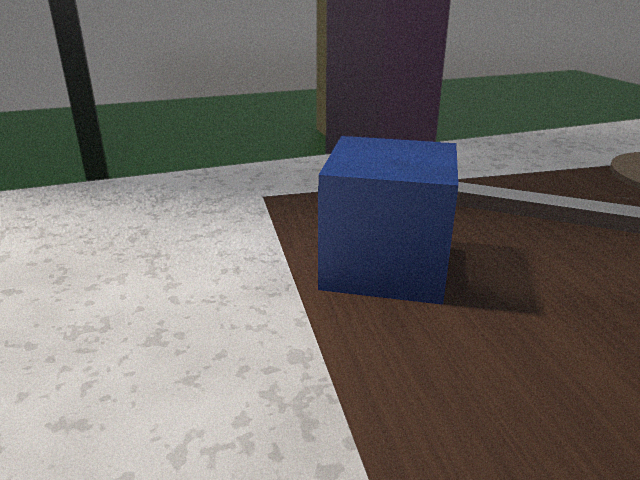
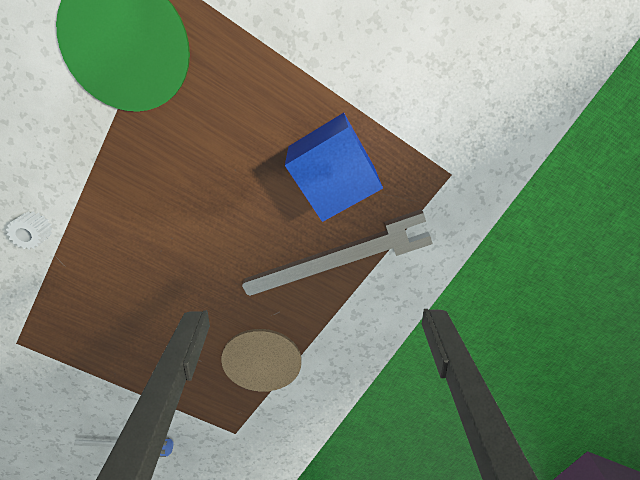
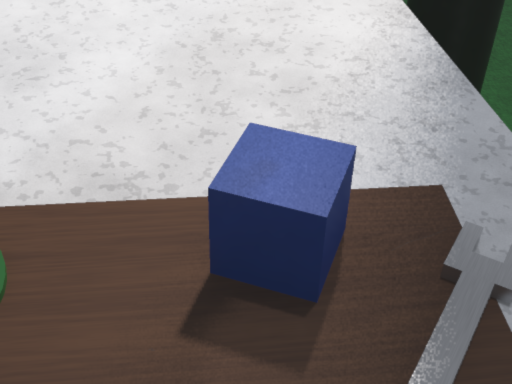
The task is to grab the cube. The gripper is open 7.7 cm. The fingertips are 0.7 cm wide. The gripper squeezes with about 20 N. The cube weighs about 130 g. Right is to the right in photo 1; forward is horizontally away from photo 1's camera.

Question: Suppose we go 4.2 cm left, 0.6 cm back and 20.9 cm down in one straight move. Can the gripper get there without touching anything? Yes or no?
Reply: Yes
